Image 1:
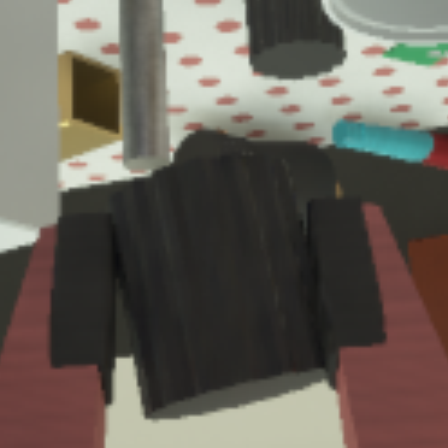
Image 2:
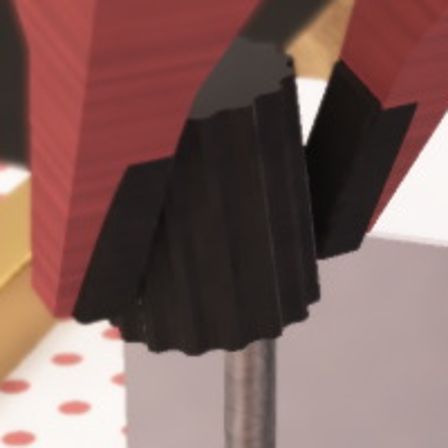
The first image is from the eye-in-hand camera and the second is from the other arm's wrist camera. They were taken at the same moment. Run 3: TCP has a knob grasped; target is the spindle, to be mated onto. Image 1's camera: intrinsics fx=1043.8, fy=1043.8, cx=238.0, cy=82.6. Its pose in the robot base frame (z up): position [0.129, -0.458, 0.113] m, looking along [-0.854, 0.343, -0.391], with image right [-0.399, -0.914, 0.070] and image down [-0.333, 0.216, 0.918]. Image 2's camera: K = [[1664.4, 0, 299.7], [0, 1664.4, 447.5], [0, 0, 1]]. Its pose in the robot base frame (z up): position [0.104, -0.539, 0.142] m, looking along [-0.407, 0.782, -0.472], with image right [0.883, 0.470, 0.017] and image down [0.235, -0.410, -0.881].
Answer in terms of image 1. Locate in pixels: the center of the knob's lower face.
x=197, y=188
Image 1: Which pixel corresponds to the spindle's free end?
x=146, y=164
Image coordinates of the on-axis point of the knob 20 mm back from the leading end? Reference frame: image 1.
x=238, y=369
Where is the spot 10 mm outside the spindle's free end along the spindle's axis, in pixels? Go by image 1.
x=150, y=251
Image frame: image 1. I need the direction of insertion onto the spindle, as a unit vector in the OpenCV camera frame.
[-0.07, -0.92, 0.39]
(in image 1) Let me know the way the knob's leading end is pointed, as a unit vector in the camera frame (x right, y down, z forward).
[-0.22, -0.90, 0.38]
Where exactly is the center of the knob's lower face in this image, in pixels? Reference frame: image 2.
x=214, y=300
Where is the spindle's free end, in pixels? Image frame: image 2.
x=250, y=316
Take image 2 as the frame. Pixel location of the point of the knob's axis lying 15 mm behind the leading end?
x=192, y=156
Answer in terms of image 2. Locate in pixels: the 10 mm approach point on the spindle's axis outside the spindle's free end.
x=250, y=222
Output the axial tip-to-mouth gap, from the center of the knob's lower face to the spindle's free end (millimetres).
3.7 mm
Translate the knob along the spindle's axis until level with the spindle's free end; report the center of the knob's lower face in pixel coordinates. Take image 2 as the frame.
x=214, y=336
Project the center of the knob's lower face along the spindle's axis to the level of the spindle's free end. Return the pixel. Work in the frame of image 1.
x=196, y=156
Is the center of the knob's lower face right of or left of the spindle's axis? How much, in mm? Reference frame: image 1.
Right, 5.6 mm
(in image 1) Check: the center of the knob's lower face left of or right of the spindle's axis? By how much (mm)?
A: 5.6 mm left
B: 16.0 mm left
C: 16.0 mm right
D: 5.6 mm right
D
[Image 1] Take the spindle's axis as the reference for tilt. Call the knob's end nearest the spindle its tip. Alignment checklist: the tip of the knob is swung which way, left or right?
left
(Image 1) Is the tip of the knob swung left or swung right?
It's swung left.
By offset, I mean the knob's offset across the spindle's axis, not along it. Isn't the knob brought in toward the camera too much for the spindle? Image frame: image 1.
Yes
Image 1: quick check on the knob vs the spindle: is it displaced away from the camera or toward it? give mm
toward the camera, 1.9 mm
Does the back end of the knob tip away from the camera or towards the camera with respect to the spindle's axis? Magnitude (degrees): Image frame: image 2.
Towards, 5 deg
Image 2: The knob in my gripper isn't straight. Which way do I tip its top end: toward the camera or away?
Away from the camera.
